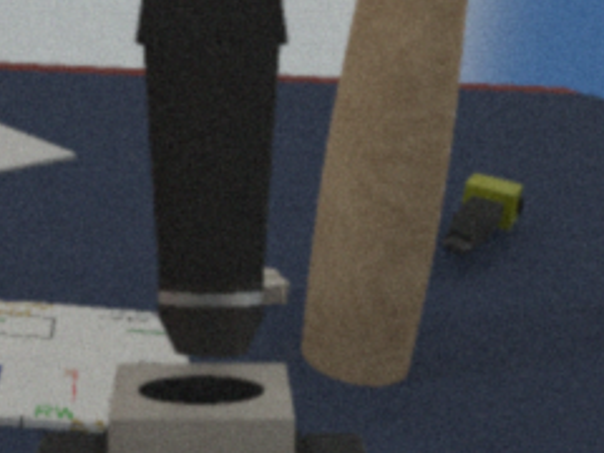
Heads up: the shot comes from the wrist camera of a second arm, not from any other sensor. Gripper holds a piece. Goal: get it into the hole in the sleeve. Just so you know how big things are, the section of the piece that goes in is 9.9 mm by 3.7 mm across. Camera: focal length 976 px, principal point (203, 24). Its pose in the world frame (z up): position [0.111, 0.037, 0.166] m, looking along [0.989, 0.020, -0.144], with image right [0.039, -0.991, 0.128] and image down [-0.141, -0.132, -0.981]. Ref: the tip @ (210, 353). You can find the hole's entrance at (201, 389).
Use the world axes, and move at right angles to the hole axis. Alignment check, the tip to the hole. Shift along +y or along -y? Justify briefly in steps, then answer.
Move right ≈ -0.9 mm, along [0.04, -0.99, 0.13]
Move to the far side ≈ -3.4 mm, along [1.00, 0.04, 0.00]
y: -0.9 × -0.99 + -3.4 × 0.04 = 0.8 mm
Answer: +y
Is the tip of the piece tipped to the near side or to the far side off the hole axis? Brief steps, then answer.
If it were straight, the piece would be seen about 63° from end-on
It's seen about 74° from end-on
Its rear end leans 74 - 63 = 11° to the far side, so its tip points to the near side
Answer: Near side
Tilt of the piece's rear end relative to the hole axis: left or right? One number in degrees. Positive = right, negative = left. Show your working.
Tip at (210, 353)
30 mm back along its center line: (211, 25)
If it were straight, that would be at (211, 28)
The difference has a component of 0.6 px right
At about 11.11 px/mm, that's 0.6 / 11.11 = 0.1 mm
Its rear end leans asin(0.1 / 30) = 0° that way
Answer: 0
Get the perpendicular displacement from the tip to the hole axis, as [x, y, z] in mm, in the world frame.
[-3.4, 0.7, -0.1]
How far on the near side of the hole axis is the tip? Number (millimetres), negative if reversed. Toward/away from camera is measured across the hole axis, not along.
-3.4
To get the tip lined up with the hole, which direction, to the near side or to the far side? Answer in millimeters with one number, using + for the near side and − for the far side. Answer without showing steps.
3.4
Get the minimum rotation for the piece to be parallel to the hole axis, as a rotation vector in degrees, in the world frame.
[0, -11, 1]
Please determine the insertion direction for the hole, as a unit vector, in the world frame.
[0.01, -0.13, -0.99]
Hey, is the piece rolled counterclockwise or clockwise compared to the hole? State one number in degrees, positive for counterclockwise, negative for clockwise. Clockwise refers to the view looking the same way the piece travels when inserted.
0
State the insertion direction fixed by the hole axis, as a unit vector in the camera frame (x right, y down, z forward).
[0.00, 0.99, 0.15]
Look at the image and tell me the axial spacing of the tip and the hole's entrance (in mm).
1.7
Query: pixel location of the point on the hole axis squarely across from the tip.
(201, 371)
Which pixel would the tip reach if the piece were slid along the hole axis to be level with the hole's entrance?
(210, 370)
